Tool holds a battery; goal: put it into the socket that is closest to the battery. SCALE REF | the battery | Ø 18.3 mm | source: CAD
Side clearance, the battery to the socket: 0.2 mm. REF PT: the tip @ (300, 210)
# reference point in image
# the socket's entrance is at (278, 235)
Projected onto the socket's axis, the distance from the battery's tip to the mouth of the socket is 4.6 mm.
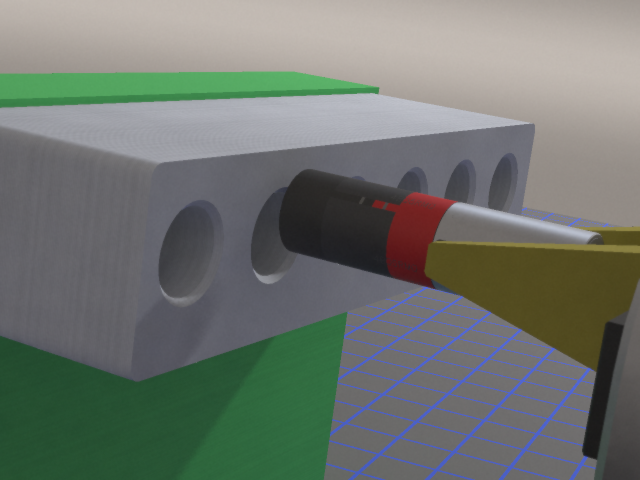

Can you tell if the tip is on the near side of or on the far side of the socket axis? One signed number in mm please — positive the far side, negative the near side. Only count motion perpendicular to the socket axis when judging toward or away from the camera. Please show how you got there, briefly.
Tip at (300, 210), socket at (278, 235)
Gap along the axis ≈ 4.6 mm
Pushed straight in, it lands at (282, 205)
Its miss has a component of 3.2 px to the near side
Scale that way ≈ 2.3 px/mm
Offset = 3.2 / 2.3 = 1.4 mm
=> -1.4

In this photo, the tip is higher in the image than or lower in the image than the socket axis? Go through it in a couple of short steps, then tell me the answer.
Tip at (300, 210), socket at (278, 235)
Gap along the axis ≈ 4.6 mm
Pushed straight in, it lands at (282, 205)
Its miss has a component of 29.7 px toward the top of the picture
Scale that way ≈ 4.61 px/mm
Offset = 29.7 / 4.61 = 6.4 mm
=> Higher

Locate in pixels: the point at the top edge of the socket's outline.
(288, 193)

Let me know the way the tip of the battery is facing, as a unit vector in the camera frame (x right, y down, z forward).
[-0.86, -0.22, 0.47]

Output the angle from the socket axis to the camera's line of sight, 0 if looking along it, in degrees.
60°

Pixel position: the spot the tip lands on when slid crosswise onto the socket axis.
(296, 240)
